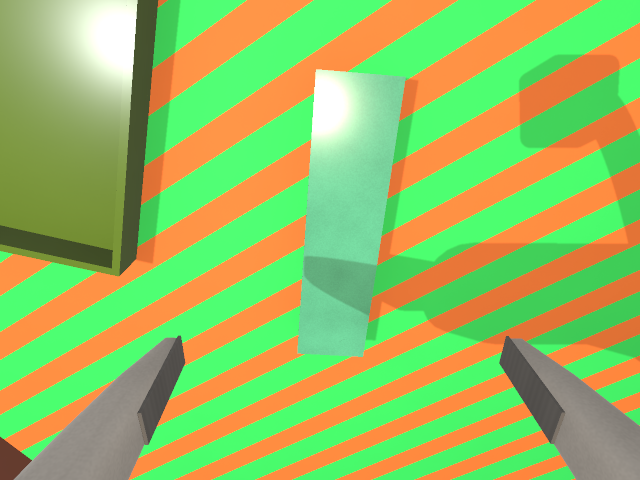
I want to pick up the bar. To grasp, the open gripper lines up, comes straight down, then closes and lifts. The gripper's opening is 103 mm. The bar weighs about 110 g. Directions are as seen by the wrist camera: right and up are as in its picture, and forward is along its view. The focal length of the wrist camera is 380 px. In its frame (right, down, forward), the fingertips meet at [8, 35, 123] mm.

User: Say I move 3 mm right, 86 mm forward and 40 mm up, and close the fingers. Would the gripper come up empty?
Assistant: No.

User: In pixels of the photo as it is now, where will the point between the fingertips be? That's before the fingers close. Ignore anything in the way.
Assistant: [339, 230]
